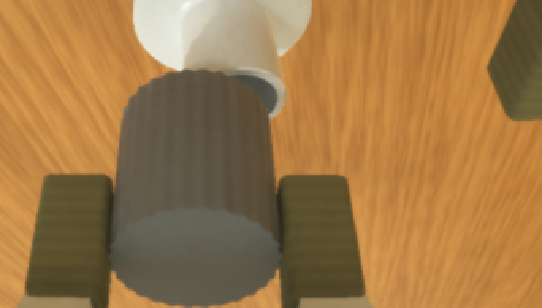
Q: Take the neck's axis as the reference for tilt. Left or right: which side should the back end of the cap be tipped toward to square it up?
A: Right
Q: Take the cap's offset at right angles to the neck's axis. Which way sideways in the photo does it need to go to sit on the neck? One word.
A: right
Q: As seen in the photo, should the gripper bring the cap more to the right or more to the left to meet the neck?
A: It should bring it more to the right.
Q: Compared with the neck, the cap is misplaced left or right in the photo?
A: Left
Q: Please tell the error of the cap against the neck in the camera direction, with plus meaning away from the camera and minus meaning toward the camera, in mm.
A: -1 mm
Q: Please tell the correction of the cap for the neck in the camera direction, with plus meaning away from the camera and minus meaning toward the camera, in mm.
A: +1 mm
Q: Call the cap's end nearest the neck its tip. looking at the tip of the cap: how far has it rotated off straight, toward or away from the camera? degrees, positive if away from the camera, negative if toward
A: +8°
